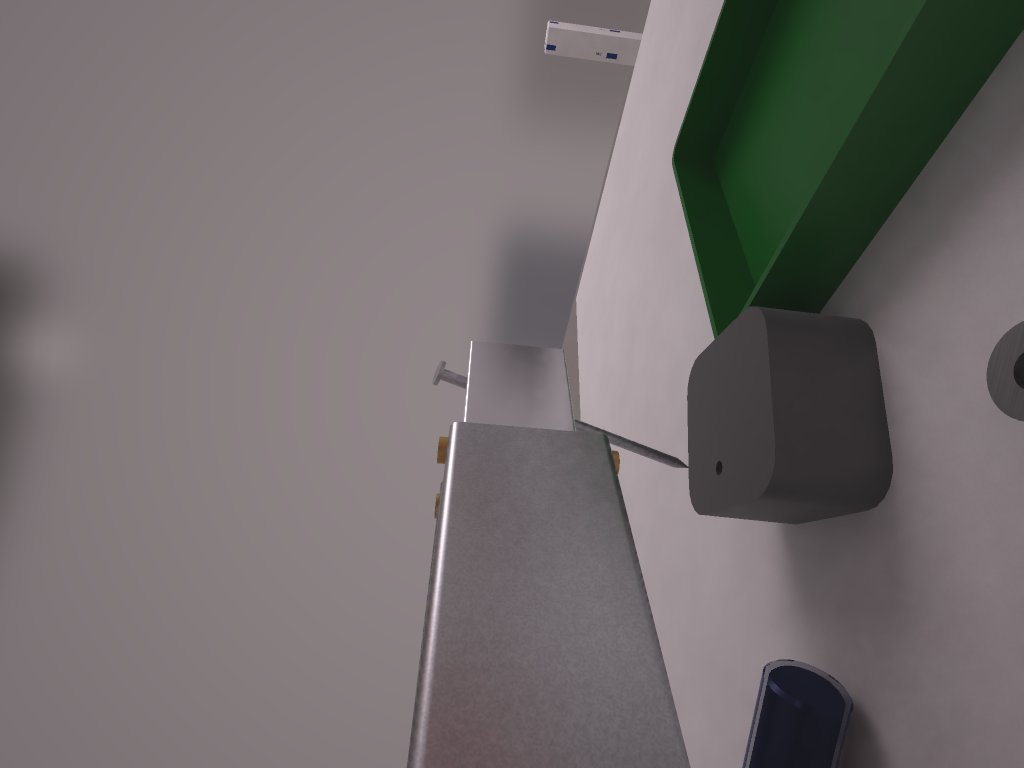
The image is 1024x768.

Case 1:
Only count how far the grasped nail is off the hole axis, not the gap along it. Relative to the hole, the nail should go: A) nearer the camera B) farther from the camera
B
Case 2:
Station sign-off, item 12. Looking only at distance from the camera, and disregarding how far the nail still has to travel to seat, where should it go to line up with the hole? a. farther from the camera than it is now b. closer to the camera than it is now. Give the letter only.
a
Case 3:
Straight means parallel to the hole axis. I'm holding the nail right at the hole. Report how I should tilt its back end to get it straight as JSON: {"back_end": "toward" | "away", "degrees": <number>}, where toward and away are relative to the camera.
{"back_end": "away", "degrees": 14.7}
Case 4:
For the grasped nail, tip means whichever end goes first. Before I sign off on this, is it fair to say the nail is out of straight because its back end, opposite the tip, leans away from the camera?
No
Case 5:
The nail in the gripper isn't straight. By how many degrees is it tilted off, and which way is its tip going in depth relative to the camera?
14.7°, tip away from the camera
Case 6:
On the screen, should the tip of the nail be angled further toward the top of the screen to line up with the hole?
Yes
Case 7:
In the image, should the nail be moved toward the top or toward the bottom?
Top
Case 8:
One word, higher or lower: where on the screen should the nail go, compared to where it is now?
higher
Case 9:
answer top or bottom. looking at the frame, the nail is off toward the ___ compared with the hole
bottom
